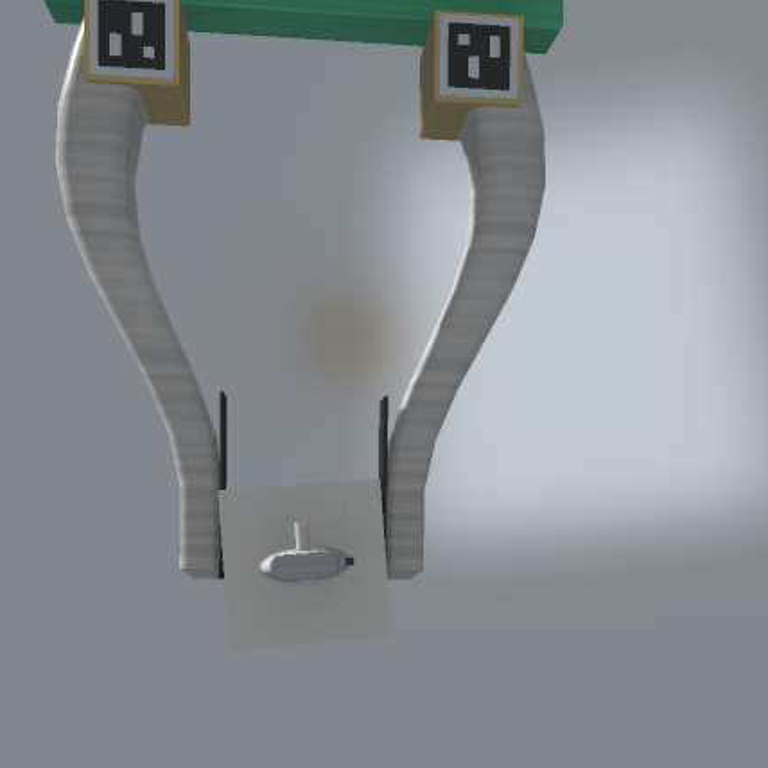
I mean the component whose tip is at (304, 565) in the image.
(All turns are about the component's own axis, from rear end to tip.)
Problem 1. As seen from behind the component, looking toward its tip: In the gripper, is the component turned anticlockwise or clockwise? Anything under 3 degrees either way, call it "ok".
clockwise
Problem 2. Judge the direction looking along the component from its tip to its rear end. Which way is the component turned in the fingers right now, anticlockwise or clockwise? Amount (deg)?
anticlockwise, 5 degrees
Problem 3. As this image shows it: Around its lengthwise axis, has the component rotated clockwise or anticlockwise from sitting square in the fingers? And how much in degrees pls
anticlockwise, 5 degrees
